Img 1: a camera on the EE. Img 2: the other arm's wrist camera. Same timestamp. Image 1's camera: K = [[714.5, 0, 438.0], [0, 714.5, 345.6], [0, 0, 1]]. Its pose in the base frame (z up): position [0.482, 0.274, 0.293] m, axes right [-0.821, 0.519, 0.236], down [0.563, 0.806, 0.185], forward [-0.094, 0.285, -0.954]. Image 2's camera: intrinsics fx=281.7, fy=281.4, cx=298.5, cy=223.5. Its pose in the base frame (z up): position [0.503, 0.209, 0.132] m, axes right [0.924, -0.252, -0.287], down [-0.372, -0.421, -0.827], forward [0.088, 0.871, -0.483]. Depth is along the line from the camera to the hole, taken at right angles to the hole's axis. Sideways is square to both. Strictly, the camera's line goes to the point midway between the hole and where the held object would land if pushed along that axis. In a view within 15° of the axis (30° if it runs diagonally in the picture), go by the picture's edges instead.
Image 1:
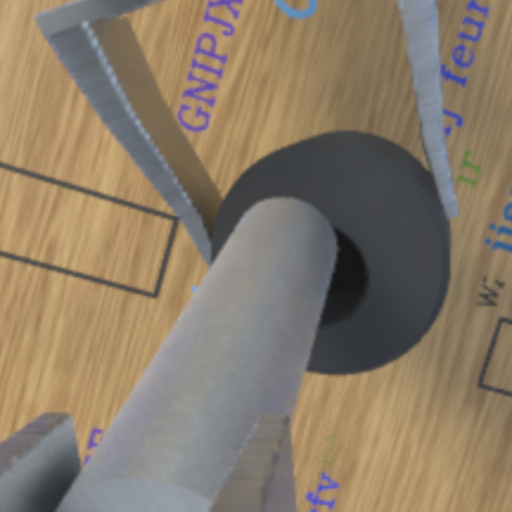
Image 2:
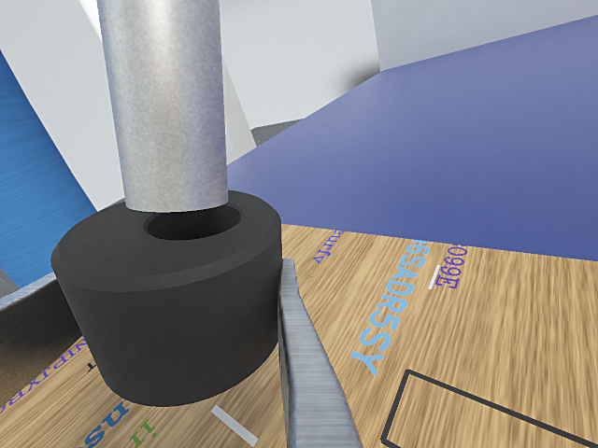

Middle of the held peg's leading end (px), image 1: (286, 245)
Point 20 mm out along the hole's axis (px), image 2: (184, 154)
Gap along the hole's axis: 9.7 mm
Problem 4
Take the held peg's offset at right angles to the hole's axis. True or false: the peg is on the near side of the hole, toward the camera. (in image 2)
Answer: True
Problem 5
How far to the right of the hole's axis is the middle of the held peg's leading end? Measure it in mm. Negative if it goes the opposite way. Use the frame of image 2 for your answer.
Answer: -3.4
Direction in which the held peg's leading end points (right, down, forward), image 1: [-0.01, -0.51, 0.86]
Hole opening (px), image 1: (313, 276)
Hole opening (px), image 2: (195, 217)
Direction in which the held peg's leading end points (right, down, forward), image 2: [-0.02, 0.96, 0.27]
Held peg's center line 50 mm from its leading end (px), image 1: (241, 348)
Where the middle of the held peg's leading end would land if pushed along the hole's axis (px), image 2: (186, 233)
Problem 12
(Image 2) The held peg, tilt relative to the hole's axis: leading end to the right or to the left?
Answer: Left
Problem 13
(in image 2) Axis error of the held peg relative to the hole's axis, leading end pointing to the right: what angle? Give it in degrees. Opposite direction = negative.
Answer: -5
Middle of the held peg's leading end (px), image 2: (180, 201)
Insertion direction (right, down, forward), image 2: [0.00, 0.90, 0.44]
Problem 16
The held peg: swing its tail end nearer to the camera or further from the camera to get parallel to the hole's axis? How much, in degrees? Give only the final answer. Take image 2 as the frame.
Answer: Nearer, 9°
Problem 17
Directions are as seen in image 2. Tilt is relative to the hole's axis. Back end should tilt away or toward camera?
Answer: toward
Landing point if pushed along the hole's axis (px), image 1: (295, 238)
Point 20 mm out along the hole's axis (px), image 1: (298, 297)
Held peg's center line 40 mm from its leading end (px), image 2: (164, 29)
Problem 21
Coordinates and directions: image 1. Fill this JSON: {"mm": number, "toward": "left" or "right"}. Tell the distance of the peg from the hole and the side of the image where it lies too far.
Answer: {"mm": 4.2, "toward": "left"}
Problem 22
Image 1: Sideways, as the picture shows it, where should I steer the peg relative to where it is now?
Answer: Further right
